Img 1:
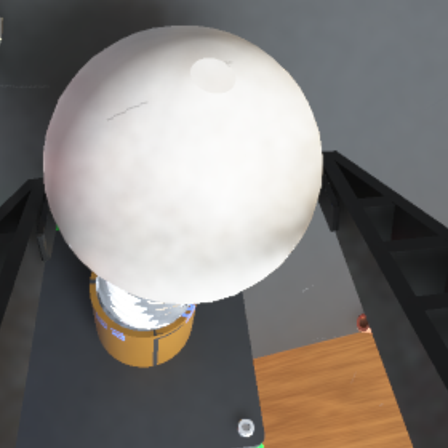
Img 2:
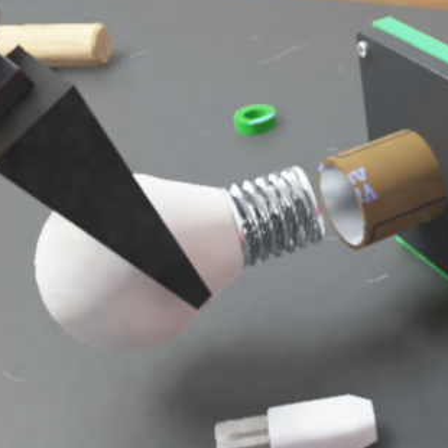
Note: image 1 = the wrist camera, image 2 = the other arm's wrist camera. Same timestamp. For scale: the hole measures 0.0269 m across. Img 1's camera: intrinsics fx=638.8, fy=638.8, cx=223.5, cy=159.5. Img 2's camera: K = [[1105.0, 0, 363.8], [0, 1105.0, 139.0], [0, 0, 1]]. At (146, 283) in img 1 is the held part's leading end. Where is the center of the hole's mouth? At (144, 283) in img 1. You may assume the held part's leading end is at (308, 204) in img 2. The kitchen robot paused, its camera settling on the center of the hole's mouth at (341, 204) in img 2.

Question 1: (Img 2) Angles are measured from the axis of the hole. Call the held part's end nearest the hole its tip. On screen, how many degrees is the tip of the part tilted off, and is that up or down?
3°, down
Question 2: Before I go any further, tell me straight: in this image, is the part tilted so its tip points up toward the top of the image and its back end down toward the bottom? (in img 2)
No
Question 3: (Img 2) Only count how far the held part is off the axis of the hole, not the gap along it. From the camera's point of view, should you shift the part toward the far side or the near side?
The far side
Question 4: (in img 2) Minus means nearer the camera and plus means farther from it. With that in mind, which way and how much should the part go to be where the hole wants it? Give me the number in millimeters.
+2.3 mm
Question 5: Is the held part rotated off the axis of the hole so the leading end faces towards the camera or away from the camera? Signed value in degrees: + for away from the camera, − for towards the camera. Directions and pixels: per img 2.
-6
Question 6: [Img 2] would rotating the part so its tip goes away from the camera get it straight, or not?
yes
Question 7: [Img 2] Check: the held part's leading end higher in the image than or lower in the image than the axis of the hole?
higher
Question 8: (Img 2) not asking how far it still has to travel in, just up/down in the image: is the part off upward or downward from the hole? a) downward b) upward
b
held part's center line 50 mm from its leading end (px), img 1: (178, 184)
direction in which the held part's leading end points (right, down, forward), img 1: [-0.23, 0.55, 0.80]
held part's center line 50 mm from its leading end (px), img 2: (151, 254)
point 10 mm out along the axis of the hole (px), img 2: (313, 215)
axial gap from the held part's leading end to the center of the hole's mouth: 11.1 mm
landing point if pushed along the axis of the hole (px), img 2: (339, 192)
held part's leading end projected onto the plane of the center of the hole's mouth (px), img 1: (146, 298)
